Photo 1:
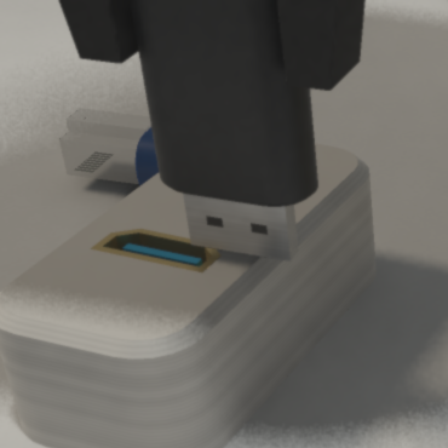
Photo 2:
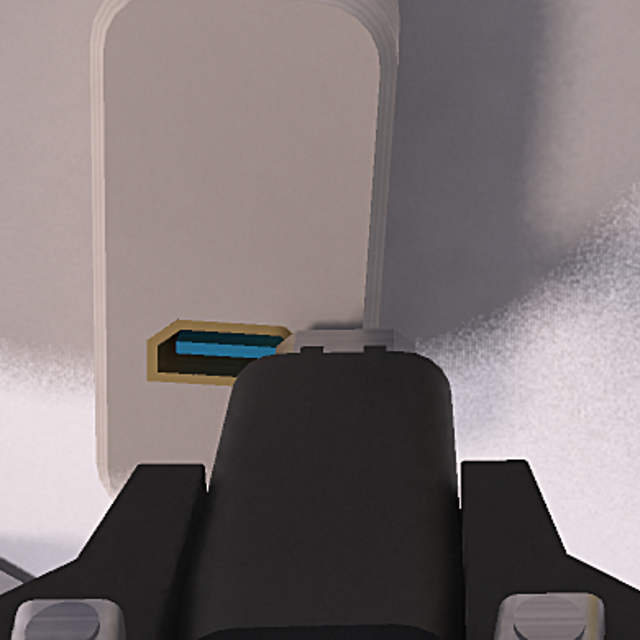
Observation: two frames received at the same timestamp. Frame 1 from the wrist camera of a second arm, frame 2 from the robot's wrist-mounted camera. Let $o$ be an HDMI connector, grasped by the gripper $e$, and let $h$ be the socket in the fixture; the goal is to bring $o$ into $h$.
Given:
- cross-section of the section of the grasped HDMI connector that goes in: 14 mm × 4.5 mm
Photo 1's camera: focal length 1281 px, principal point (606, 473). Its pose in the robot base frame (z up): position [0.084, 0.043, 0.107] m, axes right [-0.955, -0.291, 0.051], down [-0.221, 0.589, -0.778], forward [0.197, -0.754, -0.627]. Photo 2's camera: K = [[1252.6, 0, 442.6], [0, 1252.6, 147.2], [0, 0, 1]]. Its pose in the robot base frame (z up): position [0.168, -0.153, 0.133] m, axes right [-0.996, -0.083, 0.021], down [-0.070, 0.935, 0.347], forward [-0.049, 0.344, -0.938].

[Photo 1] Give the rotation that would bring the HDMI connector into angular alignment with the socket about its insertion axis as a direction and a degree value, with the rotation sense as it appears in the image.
clockwise 5 deg
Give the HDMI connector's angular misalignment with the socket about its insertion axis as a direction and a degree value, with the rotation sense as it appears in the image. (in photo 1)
anticlockwise 5 deg
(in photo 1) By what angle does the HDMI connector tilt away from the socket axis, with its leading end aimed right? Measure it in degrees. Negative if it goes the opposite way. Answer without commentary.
-1
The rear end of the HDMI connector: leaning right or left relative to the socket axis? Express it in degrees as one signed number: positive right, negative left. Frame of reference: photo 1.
1
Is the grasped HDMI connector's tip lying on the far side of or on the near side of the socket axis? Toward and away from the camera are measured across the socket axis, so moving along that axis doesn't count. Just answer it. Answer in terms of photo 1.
Near side
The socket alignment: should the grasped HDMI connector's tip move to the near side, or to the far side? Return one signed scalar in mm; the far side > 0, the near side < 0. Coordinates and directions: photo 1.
4.8
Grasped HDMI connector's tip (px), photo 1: (248, 246)
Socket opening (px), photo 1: (161, 248)
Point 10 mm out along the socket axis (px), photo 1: (148, 179)
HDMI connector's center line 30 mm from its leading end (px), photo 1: (219, 22)
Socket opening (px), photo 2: (229, 354)
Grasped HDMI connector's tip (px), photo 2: (346, 348)
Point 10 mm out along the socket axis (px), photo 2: (215, 407)
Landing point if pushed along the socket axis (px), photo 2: (346, 340)
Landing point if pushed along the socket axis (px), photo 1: (249, 256)
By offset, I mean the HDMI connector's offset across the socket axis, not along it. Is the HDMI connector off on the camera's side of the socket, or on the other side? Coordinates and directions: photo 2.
the camera's side
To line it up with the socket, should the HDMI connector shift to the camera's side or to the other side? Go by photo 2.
the other side
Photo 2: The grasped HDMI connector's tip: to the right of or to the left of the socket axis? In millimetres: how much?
Right, 11.5 mm
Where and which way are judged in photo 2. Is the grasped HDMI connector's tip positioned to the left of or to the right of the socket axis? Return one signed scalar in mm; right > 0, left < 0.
11.5
